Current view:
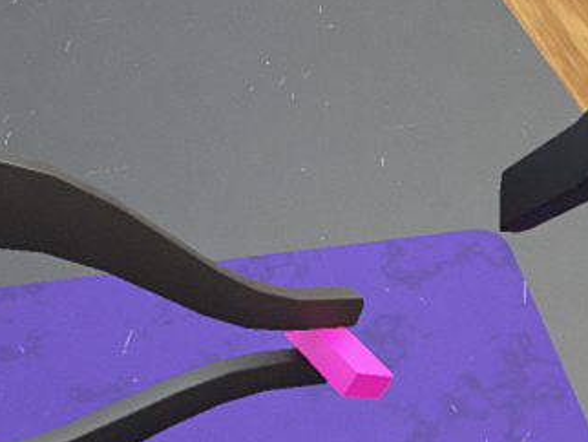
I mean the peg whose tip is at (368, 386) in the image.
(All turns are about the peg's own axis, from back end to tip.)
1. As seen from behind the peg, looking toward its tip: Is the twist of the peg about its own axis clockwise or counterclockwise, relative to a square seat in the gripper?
counterclockwise

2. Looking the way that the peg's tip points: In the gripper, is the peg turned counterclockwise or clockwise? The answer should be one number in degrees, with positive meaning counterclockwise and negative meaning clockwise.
11

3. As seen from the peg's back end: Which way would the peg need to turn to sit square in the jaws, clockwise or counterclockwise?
clockwise
